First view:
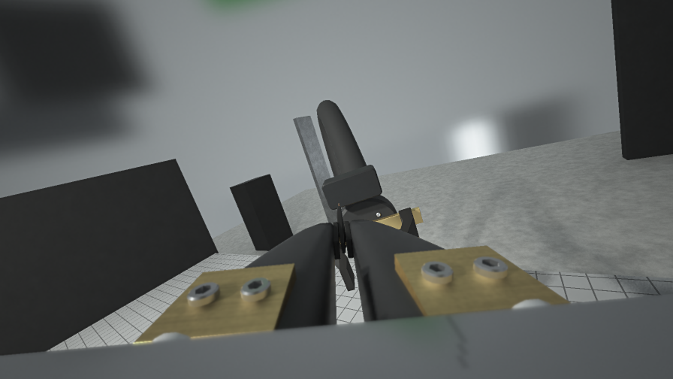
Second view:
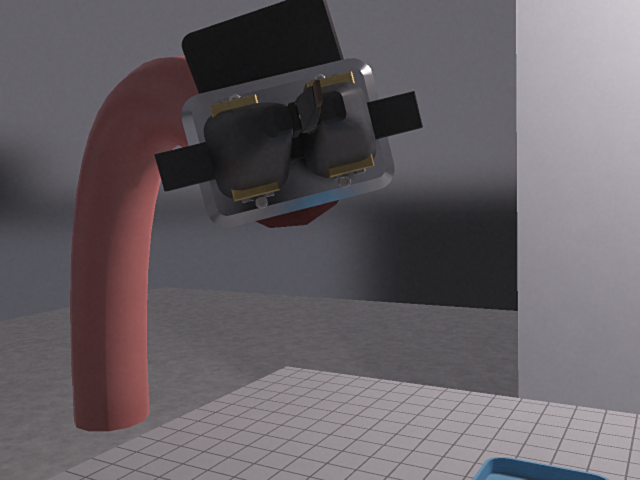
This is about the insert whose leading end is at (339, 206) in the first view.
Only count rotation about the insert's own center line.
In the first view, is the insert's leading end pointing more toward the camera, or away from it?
away

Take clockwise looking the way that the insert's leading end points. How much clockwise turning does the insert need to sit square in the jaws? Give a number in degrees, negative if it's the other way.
4.7

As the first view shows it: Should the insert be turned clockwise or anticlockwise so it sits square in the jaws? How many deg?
clockwise, 4.7°
